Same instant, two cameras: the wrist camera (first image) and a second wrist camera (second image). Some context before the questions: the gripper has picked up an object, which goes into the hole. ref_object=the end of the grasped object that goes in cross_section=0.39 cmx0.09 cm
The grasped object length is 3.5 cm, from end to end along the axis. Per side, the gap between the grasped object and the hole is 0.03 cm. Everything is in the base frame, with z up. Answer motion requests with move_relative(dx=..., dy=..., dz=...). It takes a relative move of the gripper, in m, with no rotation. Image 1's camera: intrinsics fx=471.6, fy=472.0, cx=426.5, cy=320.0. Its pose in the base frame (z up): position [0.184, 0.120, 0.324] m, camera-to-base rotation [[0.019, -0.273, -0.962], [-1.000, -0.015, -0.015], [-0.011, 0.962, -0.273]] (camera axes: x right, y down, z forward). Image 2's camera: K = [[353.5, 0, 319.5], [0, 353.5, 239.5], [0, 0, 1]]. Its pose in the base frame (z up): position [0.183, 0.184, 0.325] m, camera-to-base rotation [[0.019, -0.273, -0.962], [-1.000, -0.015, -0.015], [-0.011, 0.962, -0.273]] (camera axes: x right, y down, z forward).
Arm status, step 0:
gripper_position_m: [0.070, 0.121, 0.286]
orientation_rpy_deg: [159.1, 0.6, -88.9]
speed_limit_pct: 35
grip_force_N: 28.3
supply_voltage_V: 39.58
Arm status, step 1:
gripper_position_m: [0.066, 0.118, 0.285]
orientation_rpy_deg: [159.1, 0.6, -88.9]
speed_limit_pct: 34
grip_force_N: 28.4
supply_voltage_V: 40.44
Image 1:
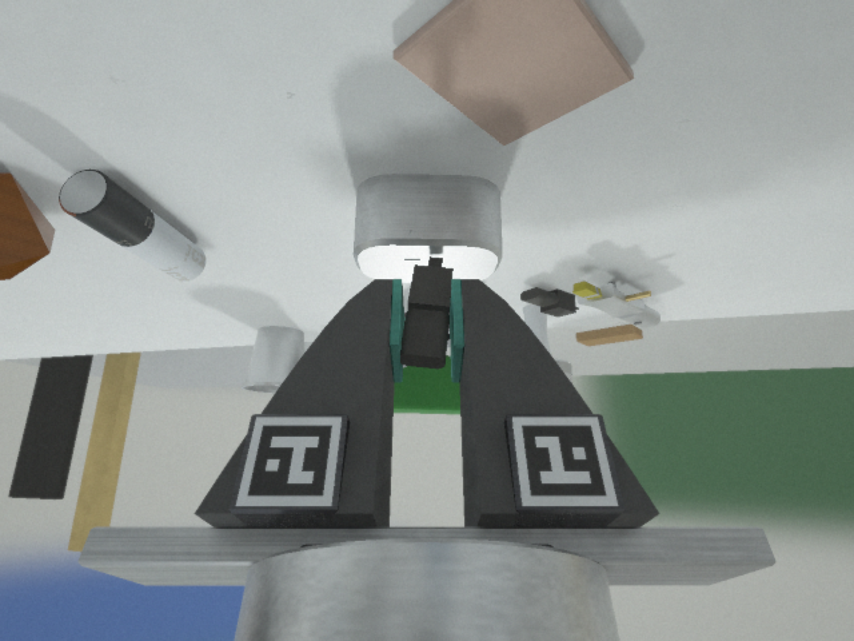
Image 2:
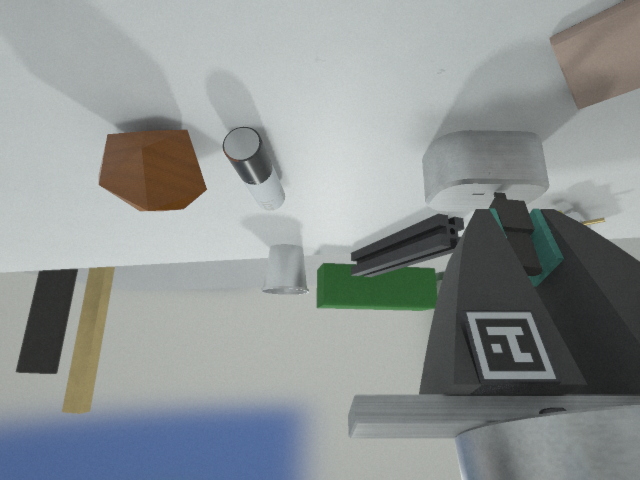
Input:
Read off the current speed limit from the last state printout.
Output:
34%

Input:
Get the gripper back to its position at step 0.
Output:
move_relative(dx=0.004, dy=0.003, dz=0.001)

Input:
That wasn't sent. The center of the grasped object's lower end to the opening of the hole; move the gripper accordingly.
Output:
move_relative(dx=-0.002, dy=0.007, dz=-0.001)
